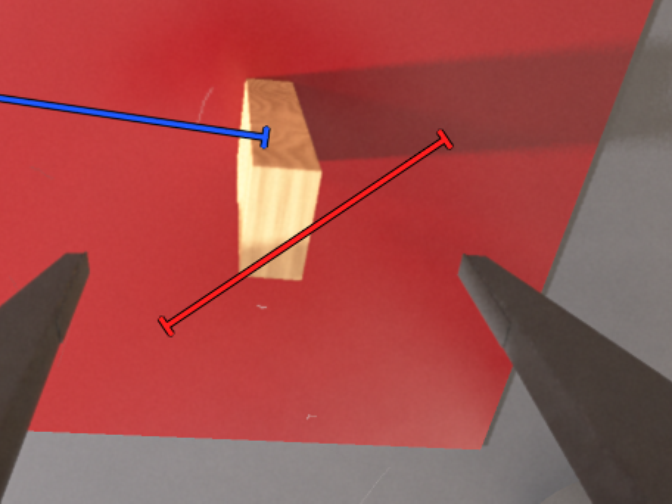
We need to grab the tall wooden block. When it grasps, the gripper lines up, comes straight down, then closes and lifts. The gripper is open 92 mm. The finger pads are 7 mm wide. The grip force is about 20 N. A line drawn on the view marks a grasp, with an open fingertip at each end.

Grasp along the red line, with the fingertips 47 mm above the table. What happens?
It slips out as the fingers close.
